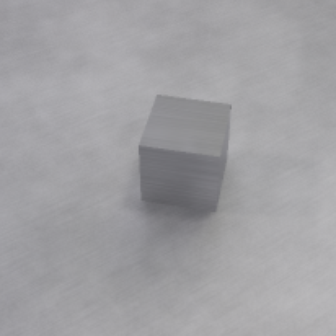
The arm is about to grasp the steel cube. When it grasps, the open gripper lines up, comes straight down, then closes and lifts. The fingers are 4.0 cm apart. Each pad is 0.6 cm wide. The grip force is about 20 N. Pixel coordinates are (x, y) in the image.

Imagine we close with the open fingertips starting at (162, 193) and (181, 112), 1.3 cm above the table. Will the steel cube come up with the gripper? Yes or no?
Yes
